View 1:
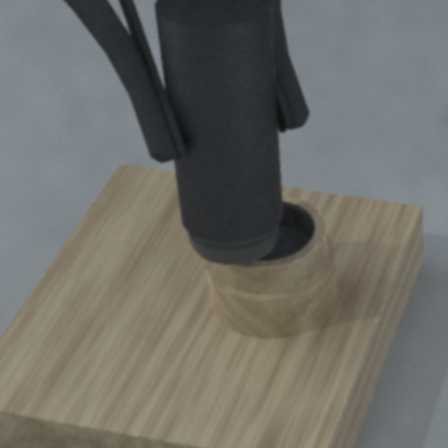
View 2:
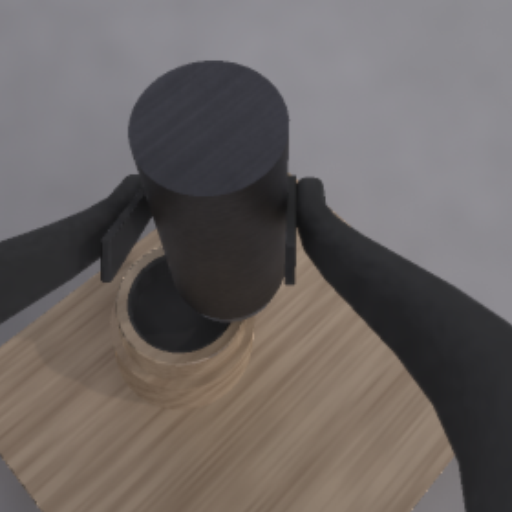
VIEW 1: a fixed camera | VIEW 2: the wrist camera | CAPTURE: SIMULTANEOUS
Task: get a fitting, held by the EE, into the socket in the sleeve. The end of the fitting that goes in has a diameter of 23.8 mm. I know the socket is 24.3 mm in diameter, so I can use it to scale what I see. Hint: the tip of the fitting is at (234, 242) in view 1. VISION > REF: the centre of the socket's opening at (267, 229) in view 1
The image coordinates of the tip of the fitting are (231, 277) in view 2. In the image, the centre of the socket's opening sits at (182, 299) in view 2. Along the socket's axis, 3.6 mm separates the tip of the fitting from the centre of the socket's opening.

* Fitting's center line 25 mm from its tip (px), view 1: (227, 160)
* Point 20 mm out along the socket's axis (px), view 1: (260, 170)
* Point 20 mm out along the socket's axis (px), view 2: (180, 259)
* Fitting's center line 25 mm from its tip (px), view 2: (224, 232)
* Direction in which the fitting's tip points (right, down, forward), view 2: [-0.02, 0.58, 0.82]
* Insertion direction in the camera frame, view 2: [-0.09, 0.65, 0.76]
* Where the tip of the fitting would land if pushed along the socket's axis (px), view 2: (230, 284)
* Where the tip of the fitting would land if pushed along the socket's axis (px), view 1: (236, 253)

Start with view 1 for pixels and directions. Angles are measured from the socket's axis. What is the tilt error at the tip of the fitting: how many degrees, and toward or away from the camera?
6° toward the camera

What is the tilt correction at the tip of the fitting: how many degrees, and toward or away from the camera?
6° away from the camera

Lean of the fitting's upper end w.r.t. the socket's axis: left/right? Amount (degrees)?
Right, 2°

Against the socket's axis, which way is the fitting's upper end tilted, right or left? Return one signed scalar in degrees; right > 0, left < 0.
2

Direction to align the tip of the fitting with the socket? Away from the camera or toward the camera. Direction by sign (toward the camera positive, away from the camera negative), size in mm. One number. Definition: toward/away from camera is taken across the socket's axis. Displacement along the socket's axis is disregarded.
-8

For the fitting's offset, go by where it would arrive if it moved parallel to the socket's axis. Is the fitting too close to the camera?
Yes.

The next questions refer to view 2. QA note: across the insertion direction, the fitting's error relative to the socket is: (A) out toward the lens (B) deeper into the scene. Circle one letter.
B

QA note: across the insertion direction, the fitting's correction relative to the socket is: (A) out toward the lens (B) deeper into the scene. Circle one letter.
A
